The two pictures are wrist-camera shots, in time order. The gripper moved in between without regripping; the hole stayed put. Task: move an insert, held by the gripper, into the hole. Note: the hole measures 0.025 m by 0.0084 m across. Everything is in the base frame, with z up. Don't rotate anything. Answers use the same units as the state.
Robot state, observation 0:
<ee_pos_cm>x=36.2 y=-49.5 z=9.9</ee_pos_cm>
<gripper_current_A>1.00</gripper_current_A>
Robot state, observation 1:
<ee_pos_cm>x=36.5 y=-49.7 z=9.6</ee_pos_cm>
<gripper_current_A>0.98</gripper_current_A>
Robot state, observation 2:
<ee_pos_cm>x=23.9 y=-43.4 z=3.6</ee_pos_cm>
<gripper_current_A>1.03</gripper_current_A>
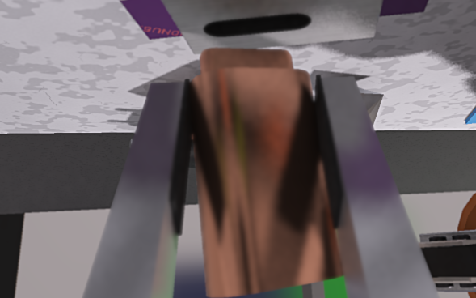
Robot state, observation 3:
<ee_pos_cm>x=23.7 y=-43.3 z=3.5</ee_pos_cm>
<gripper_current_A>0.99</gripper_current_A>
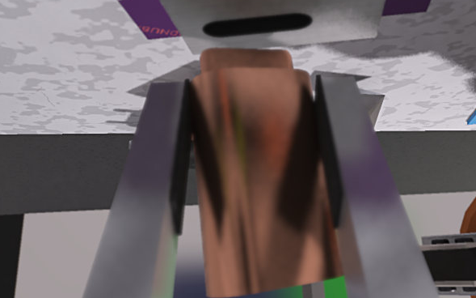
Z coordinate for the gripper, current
3.5 cm
